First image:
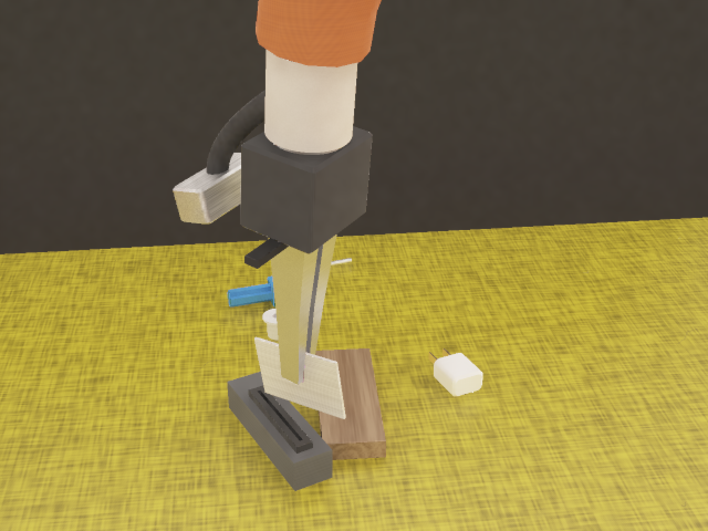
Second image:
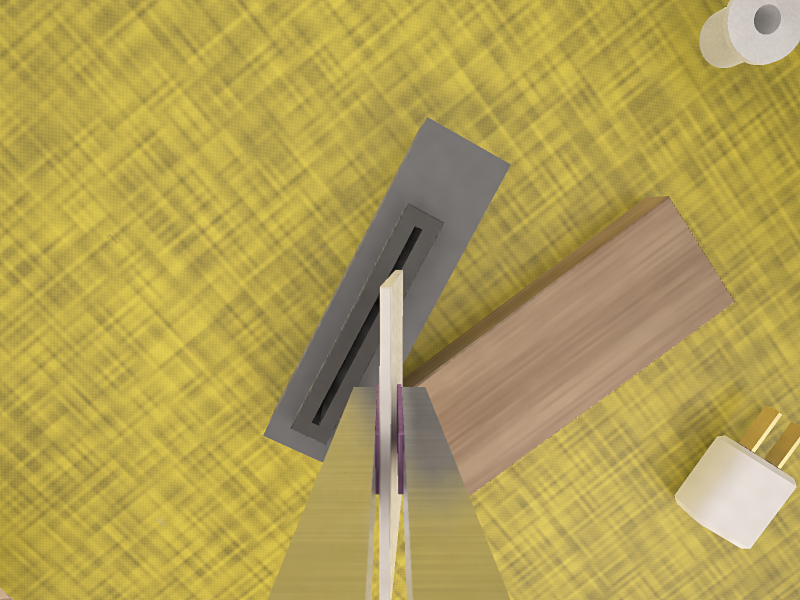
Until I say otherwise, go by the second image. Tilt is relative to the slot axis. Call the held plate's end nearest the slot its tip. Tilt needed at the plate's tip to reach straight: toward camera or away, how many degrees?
Toward, 4°
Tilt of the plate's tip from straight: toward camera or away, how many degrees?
Away, 4°
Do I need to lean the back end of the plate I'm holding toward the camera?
No.
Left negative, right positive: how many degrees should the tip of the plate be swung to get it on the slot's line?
-7°
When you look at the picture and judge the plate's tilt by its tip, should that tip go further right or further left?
The tip should go further left.
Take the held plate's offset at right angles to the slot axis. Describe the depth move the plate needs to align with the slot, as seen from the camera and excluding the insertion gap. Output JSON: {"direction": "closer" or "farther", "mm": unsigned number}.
{"direction": "closer", "mm": 16.2}
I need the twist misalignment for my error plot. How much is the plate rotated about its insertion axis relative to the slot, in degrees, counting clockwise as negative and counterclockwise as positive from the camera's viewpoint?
28°
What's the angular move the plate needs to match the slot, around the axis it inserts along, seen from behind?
28 degrees clockwise
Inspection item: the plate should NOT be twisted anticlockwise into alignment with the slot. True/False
True
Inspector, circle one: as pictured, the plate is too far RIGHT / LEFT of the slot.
Right
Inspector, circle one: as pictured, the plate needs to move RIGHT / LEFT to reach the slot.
Left
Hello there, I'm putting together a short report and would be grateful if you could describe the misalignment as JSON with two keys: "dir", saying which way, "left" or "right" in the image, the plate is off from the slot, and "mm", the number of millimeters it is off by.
{"dir": "right", "mm": 7.0}
